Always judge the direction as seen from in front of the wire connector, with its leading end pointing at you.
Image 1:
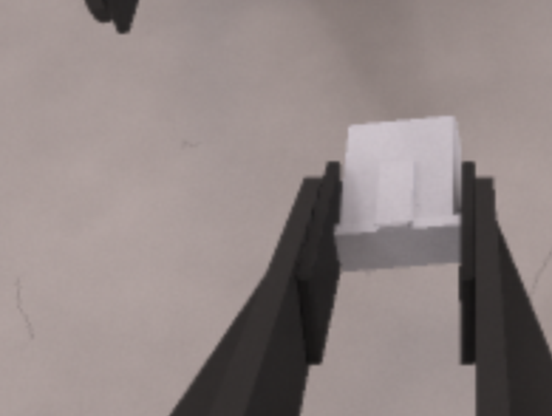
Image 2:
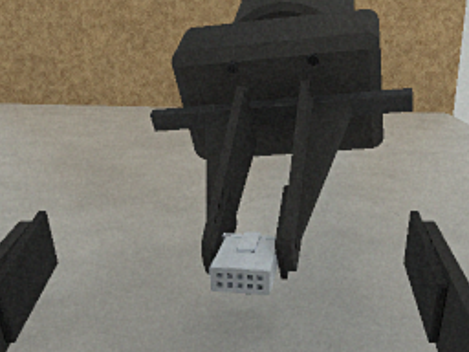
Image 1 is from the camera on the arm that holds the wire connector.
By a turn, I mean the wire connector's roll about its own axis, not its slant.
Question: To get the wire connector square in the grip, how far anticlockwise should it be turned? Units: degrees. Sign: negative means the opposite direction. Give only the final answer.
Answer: 7
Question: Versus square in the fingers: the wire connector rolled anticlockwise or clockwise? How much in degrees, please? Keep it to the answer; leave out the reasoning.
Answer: 7° clockwise
